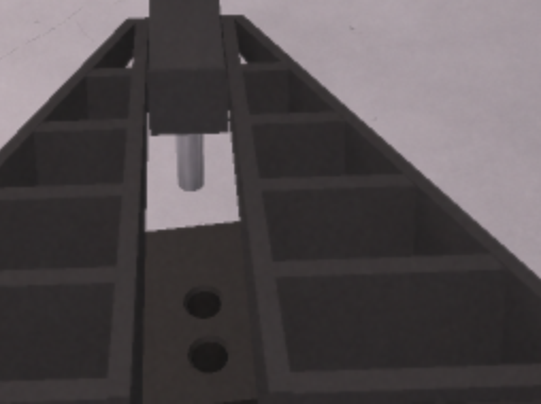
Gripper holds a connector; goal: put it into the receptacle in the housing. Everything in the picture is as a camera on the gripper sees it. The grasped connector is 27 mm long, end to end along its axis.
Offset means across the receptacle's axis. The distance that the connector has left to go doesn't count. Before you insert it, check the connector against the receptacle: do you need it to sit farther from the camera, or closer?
Closer

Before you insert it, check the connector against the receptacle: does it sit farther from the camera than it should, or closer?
Farther

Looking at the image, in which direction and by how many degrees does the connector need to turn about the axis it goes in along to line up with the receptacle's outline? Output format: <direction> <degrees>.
counterclockwise 3

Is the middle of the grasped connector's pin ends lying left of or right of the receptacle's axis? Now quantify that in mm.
0.0 mm
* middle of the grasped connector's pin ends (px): [190, 159]
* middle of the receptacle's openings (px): [206, 327]
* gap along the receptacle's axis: 35.9 mm
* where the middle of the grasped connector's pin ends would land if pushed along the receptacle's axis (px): [205, 320]
